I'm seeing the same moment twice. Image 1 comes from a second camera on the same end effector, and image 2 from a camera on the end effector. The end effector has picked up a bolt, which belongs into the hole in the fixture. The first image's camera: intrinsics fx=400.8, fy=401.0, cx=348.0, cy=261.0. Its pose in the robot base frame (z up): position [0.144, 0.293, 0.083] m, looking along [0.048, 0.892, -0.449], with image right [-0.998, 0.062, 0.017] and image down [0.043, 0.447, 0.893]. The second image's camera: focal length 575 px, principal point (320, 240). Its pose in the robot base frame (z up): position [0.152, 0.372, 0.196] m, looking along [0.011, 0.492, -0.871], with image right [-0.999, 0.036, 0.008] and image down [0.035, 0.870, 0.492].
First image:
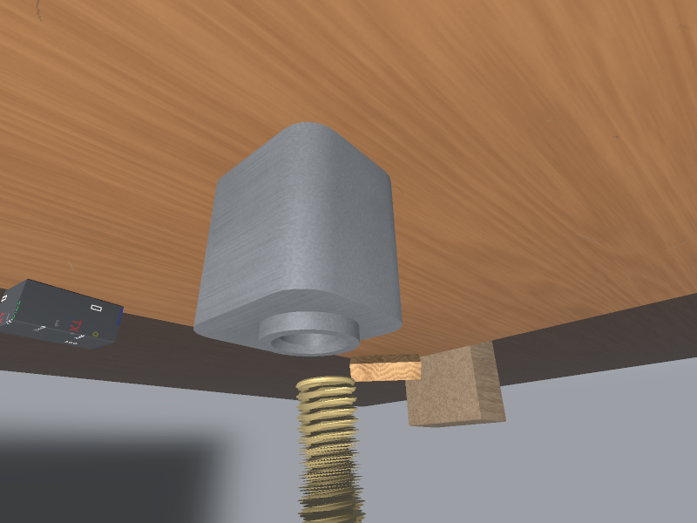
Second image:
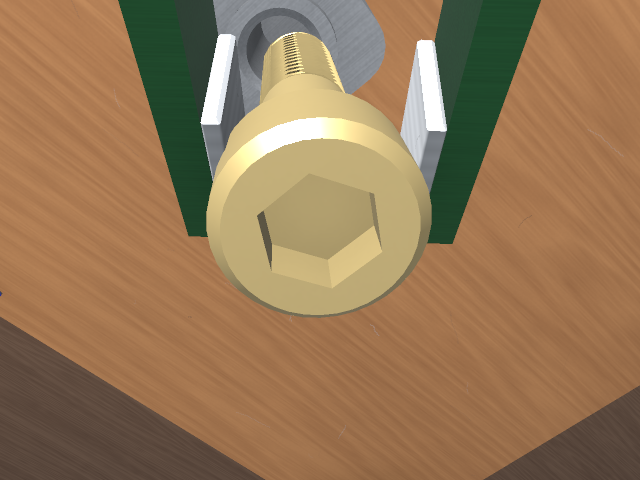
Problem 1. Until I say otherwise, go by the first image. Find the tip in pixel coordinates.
(325, 381)

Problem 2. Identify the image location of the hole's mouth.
(309, 344)

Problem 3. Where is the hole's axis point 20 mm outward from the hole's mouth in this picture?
(307, 423)

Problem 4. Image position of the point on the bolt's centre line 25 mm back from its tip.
(330, 490)

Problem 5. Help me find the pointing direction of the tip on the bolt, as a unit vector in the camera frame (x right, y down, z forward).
[-0.07, -0.89, 0.45]

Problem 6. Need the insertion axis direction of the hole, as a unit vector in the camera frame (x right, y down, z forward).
[-0.02, -0.89, 0.45]

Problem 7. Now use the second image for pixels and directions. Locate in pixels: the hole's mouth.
(280, 54)

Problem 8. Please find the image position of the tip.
(298, 67)

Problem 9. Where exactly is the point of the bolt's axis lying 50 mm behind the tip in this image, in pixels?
(308, 143)

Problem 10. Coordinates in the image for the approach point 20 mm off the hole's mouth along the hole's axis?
(275, 74)

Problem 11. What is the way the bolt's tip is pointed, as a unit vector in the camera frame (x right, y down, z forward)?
[-0.06, -0.49, 0.87]

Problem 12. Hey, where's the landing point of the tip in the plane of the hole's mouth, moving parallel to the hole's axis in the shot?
(299, 57)

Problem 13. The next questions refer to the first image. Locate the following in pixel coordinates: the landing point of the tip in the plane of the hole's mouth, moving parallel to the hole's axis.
(326, 344)

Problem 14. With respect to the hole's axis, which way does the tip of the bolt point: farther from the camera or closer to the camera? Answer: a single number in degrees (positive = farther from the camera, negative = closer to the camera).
0

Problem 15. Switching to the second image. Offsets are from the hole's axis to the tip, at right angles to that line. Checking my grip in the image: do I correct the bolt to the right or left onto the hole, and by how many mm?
Left, 4 mm

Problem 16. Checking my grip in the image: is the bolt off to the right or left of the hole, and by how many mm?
Right, 4 mm
